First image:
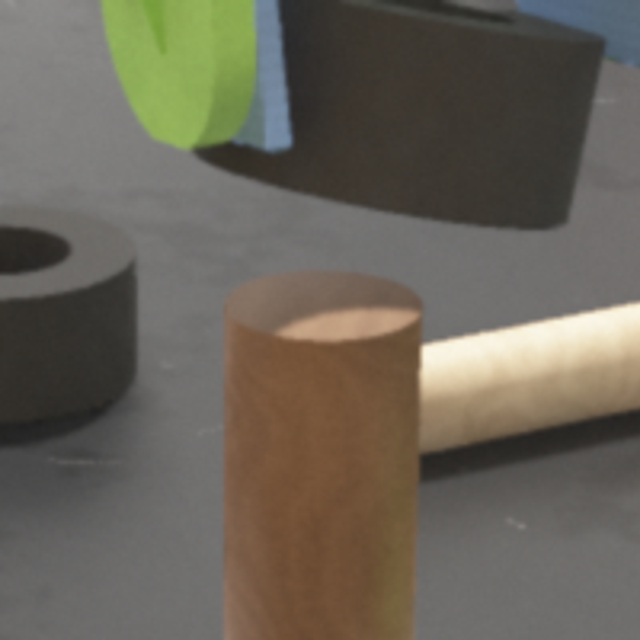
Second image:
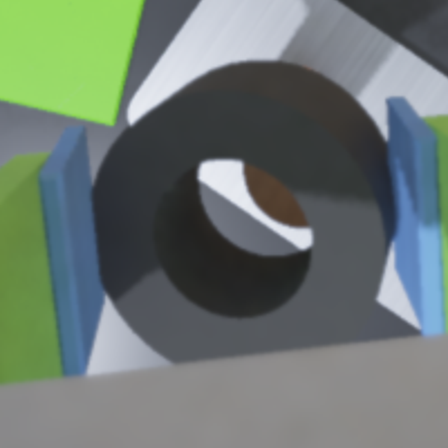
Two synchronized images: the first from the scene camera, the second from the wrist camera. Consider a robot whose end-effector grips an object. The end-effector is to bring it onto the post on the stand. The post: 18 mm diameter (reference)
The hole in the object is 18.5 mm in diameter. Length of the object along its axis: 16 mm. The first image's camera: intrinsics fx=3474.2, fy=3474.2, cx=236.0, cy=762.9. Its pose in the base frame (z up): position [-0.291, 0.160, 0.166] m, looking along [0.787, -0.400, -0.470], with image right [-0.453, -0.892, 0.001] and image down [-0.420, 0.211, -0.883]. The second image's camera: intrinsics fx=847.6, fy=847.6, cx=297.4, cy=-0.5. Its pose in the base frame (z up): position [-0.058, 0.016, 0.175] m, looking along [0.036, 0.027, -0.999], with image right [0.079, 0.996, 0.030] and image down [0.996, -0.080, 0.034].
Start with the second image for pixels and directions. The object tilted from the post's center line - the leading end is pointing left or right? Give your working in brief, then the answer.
Leading end at [267, 188]
10 mm back along its center line: [246, 218]
If it were straight, that would be at [266, 209]
The difference has a component of 20.2 px left
At about 8.4 px/mm, that's 20.2 / 8.4 = 2.4 mm
Its back end leans asin(2.4 / 10) = 14° that way, so its leading end points right
Answer: right
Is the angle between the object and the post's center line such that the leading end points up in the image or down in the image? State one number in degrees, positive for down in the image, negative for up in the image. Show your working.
Leading end at [267, 188]
10 mm back along its center line: [246, 218]
If it were straight, that would be at [266, 209]
The difference has a component of 9.0 px down in the image
At about 8.31 px/mm, that's 9.0 / 8.31 = 1.1 mm
Its back end leans asin(1.1 / 10) = 6° that way, so its leading end points up in the image
Answer: -6
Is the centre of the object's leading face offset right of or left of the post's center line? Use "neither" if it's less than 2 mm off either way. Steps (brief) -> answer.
Leading end at [267, 188], post at [304, 167]
Gap along the axis ≈ 10.4 mm
Pushed straight on, it lands at [267, 169]
Its miss has a component of 37.2 px left
Scale that way ≈ 6.99 px/mm
Offset = 37.2 / 6.99 = 5.3 mm
Answer: left
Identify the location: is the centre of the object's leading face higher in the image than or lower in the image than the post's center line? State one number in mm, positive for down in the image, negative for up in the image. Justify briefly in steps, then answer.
Leading end at [267, 188], post at [304, 167]
Gap along the axis ≈ 10.4 mm
Pushed straight on, it lands at [267, 169]
Its miss has a component of 1.9 px down in the image
Scale that way ≈ 6.93 px/mm
Offset = 1.9 / 6.93 = 0.3 mm
Answer: 0.3
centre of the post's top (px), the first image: [323, 304]
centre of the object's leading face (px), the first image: [378, 186]
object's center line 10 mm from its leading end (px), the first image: [400, 75]
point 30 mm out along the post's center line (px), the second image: [315, 232]
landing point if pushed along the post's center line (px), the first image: [376, 295]
